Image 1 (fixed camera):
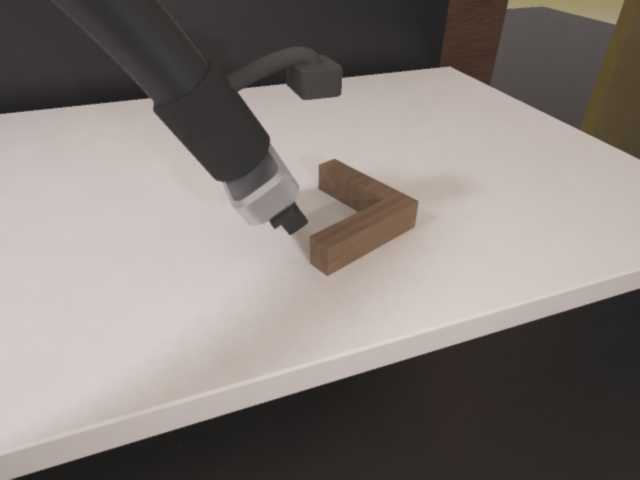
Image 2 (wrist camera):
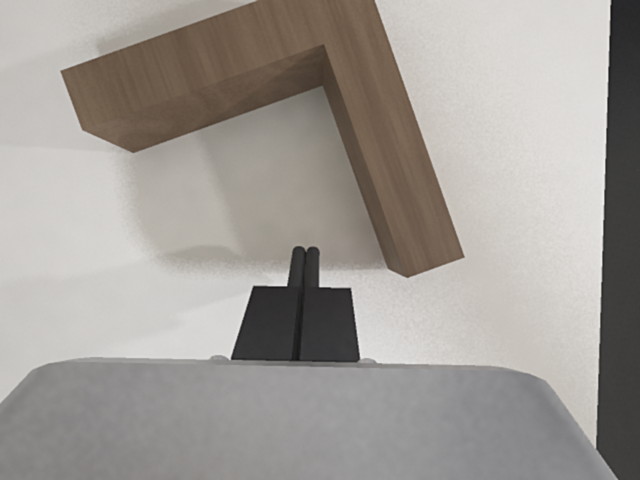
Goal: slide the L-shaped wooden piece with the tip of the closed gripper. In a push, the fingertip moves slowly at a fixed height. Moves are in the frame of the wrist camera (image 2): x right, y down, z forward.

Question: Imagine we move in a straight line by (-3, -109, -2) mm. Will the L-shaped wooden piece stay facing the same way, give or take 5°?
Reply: Yes.

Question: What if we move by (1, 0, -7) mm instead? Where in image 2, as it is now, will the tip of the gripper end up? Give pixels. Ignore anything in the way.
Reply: (306, 267)

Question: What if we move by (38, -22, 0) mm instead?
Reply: (389, 217)

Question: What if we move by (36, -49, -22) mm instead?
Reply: (398, 142)

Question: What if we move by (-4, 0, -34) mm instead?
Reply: (290, 275)
